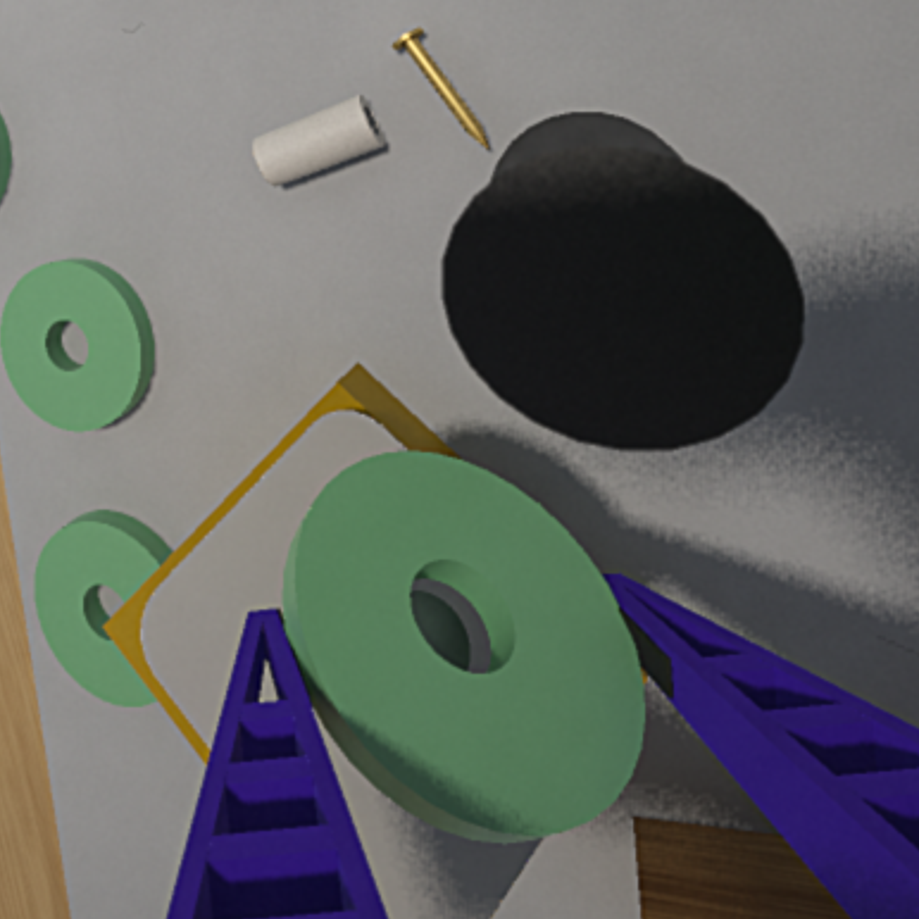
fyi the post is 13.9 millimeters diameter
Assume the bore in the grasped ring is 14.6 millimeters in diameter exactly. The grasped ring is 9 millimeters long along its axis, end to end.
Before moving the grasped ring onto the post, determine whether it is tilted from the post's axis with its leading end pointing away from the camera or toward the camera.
Toward

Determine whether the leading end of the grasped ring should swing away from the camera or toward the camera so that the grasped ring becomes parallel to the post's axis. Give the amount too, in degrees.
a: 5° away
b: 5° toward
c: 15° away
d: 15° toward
a

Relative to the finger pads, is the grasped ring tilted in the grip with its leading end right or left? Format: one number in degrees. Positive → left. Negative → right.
9

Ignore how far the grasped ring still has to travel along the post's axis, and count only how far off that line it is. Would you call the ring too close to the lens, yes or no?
Yes

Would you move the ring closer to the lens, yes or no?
No

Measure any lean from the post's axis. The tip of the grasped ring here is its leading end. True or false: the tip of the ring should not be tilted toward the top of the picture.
False

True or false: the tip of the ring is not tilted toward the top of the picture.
True

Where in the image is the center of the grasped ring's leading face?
(440, 631)

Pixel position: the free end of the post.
(425, 640)

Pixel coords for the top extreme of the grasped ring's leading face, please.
(396, 473)

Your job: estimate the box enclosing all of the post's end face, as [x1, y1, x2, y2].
[381, 590, 470, 692]

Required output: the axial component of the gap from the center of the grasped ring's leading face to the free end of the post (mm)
10.3 mm

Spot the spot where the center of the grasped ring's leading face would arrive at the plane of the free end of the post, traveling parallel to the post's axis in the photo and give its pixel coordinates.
(419, 631)
